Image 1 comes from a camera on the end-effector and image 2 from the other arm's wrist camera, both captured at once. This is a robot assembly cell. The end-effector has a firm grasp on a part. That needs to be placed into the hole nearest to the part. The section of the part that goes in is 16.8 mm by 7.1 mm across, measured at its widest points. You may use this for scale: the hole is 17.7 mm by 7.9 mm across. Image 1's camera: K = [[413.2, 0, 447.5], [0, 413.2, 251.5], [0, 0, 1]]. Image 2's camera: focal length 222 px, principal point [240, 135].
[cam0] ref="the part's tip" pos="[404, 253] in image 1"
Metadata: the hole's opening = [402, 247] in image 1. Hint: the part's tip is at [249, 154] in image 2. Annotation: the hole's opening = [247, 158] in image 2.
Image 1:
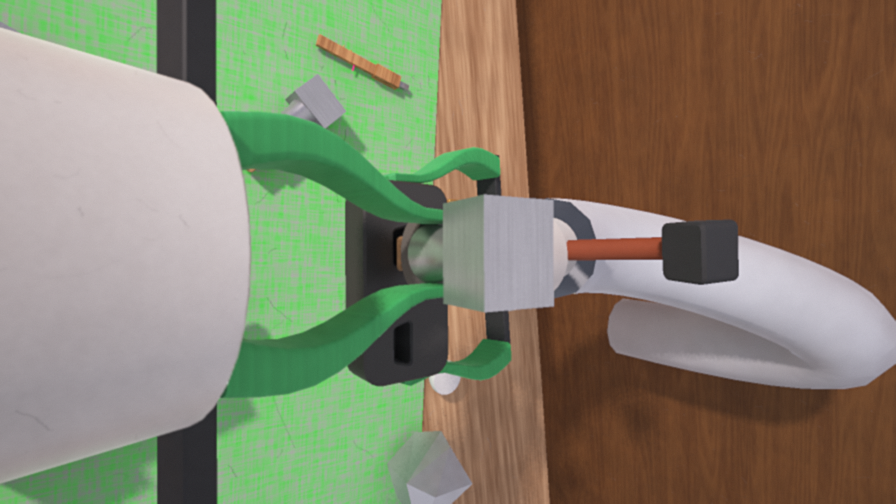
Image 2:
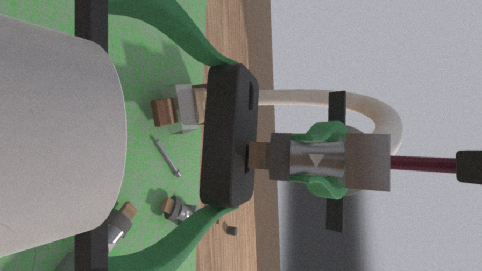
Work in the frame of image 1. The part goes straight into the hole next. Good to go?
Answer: Not yet. Swing the part's back end 6° further from the camera, pivoting on its leading end. Shift the part 2.7 mm toward the top of the picture. Then guide it straight in.
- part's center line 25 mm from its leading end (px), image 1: [431, 253]
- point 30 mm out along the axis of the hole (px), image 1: [443, 245]
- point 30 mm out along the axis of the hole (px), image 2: [295, 162]
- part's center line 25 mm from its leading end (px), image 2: [289, 157]
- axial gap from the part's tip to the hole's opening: 1.2 mm
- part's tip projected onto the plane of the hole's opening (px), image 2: [247, 154]
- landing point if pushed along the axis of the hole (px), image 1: [402, 253]
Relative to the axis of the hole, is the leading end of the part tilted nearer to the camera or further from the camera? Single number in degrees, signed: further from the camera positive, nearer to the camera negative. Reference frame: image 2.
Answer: -6
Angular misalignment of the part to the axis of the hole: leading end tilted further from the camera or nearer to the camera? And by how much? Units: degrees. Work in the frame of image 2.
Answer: 6° nearer
